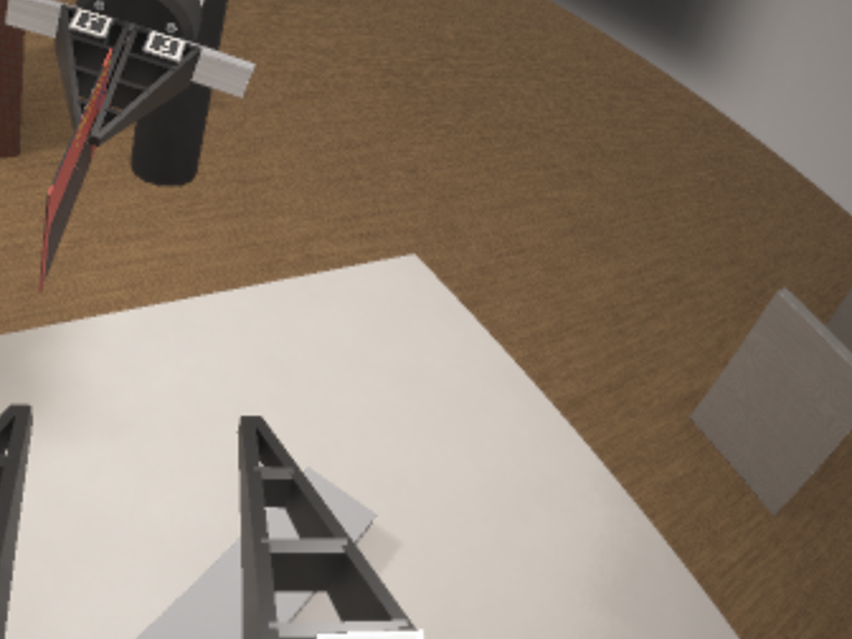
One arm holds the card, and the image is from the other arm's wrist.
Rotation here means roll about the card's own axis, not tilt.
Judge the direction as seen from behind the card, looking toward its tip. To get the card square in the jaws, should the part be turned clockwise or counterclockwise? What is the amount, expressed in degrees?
4° counterclockwise
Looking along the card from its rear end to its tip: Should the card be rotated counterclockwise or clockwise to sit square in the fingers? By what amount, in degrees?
4° counterclockwise
